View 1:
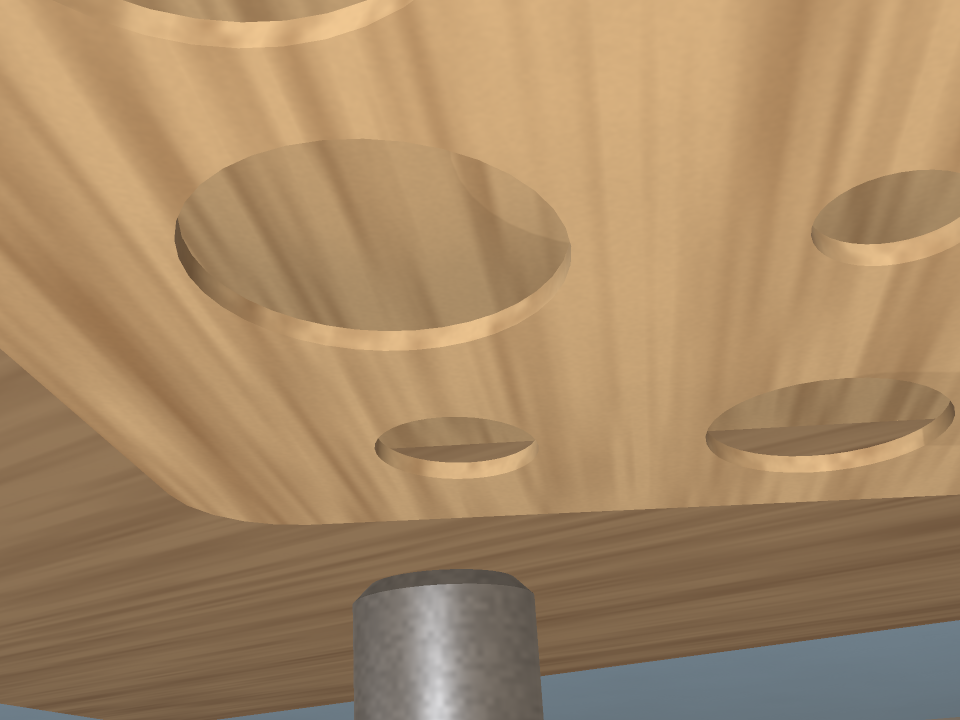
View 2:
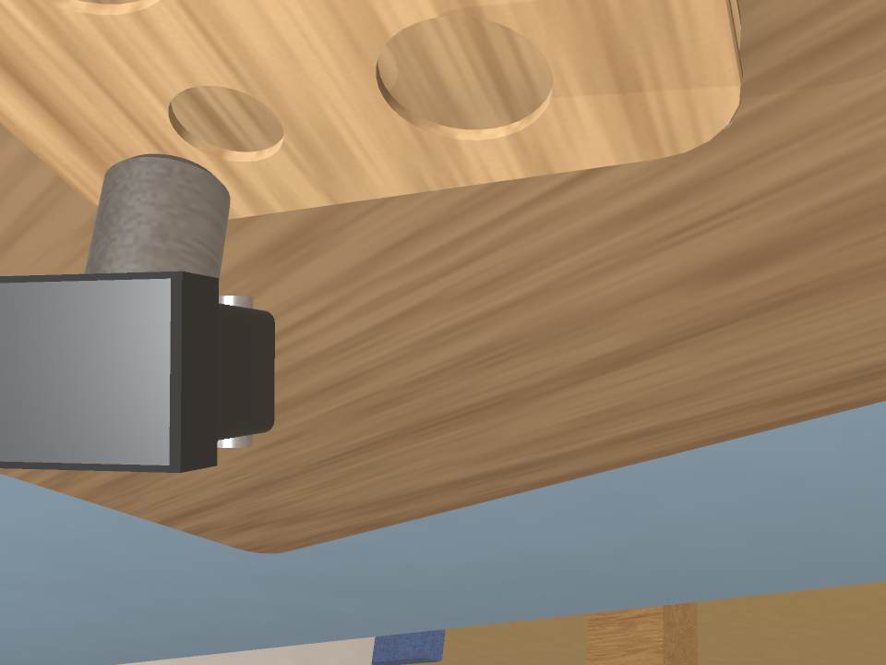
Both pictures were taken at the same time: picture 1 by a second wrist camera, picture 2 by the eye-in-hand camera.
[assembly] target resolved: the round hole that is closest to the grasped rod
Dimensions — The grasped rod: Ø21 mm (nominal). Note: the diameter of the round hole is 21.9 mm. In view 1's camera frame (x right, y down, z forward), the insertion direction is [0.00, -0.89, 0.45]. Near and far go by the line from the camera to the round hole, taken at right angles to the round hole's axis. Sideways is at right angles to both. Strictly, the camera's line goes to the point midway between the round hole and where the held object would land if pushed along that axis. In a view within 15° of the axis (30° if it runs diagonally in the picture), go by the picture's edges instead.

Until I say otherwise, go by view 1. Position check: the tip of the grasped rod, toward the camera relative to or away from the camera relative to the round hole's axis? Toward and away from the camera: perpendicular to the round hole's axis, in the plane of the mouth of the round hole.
toward
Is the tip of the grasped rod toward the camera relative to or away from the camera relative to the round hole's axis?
toward
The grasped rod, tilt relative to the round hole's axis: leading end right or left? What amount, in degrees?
left, 3°
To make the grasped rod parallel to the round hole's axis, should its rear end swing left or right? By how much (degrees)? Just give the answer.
left, 3°
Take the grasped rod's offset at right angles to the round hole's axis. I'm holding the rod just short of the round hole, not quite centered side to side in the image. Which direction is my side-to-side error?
Leftward.
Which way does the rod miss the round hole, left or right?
left
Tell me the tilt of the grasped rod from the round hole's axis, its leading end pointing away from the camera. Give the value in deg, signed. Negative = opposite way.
-5
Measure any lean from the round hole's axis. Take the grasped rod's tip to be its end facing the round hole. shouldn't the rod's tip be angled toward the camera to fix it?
no
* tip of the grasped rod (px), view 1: [443, 584]
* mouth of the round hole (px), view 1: [456, 449]
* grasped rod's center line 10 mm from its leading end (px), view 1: [447, 672]
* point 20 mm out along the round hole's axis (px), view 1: [455, 598]
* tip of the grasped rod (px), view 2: [169, 182]
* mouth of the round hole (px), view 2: [226, 125]
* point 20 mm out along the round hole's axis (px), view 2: [203, 212]
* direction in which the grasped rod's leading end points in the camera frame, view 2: [0.04, -0.91, 0.41]
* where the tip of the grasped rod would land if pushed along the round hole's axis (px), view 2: [197, 87]
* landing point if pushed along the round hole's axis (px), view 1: [445, 418]
